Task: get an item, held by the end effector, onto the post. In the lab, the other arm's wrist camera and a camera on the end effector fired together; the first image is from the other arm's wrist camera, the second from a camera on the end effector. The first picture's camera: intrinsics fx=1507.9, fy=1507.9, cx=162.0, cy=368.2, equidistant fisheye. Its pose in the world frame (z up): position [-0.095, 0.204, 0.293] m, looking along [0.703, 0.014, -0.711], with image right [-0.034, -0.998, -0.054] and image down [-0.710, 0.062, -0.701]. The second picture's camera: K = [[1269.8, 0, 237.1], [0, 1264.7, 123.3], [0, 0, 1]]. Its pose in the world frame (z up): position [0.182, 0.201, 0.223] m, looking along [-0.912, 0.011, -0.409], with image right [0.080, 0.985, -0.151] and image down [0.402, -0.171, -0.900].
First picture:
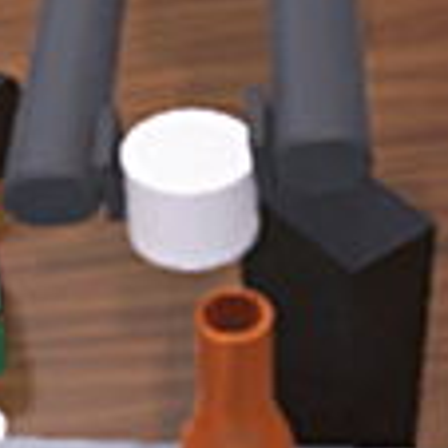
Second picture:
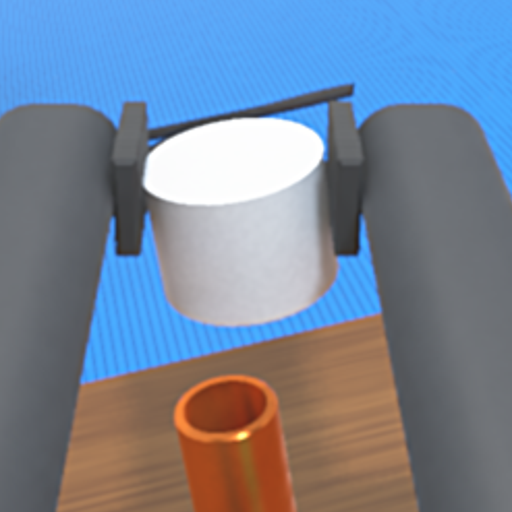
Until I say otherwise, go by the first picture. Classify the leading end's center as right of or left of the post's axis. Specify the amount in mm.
5.3 mm left
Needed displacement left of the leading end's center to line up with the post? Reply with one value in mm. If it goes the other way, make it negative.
-5.3
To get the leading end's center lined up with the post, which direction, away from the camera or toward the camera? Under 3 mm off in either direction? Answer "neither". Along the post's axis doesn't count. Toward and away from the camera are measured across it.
neither
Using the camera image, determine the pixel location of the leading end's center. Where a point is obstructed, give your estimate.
[193, 228]
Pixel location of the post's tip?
[232, 313]
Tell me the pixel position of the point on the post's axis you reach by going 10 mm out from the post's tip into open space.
[231, 263]
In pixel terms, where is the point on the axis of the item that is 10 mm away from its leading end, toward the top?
[190, 172]
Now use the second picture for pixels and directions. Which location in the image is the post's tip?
[225, 406]
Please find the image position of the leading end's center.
[251, 278]
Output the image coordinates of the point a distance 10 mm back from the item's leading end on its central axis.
[236, 193]
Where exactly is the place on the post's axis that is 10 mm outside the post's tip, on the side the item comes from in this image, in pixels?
[210, 330]
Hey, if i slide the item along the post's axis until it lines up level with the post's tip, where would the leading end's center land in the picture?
[273, 404]
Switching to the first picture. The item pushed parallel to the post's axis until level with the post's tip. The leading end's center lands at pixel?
[197, 310]
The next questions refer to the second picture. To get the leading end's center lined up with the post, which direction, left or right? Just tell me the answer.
left
